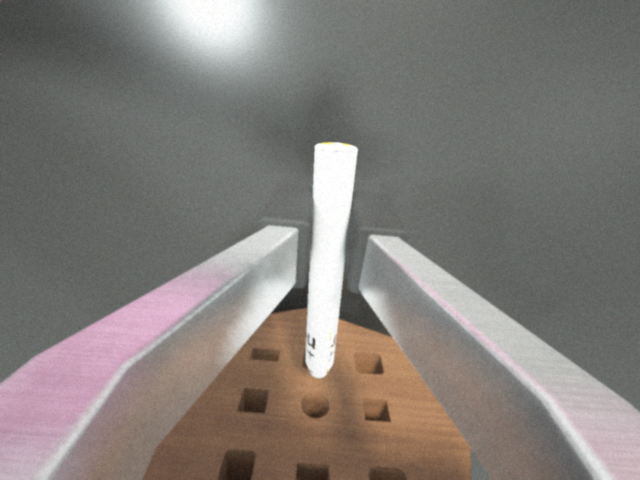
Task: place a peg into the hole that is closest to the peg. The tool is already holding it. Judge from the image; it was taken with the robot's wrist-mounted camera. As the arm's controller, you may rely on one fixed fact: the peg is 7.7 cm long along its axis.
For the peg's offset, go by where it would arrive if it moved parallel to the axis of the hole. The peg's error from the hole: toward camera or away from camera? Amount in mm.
Toward camera, 2.4 mm.
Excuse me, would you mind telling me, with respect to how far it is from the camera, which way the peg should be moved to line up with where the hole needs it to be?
Farther from the camera
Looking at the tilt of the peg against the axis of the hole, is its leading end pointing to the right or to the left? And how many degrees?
1.4 degrees right
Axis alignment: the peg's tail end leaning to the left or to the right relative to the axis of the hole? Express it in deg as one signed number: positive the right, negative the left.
-1.4
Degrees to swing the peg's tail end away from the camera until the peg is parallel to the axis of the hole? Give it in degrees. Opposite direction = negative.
6.8
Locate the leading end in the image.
[318, 369]
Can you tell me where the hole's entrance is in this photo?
[315, 404]
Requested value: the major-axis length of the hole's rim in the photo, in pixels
29
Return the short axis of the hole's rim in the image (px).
25
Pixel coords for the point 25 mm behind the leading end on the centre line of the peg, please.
[322, 317]
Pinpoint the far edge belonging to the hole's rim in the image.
[316, 392]
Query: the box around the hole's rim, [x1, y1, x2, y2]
[301, 392, 329, 418]
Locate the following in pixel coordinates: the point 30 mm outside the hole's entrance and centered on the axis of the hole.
[322, 343]
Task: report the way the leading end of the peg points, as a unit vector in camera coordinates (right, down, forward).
[-0.06, 0.87, 0.49]
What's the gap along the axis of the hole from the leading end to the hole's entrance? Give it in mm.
20.4 mm
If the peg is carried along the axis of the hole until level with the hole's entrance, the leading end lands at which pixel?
[313, 410]
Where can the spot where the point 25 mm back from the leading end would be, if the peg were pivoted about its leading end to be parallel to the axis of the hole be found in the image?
[325, 311]
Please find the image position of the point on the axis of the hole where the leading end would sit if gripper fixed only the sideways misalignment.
[320, 364]
